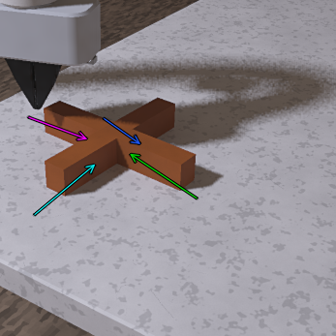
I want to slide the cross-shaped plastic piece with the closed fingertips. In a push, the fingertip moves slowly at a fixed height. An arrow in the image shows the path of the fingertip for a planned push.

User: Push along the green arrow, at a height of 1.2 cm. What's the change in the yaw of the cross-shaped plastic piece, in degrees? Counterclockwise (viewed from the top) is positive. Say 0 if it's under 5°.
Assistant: 9
